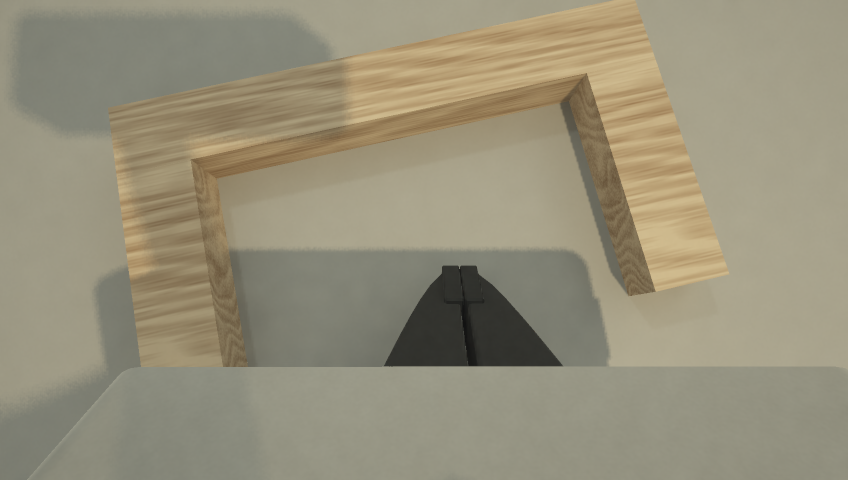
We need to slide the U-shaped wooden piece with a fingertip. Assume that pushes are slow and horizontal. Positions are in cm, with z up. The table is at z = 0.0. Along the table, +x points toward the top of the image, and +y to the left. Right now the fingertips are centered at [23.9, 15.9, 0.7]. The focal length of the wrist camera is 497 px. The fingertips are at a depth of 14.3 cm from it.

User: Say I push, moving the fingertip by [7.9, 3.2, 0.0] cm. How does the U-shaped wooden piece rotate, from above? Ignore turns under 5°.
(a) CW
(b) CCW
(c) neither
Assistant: c
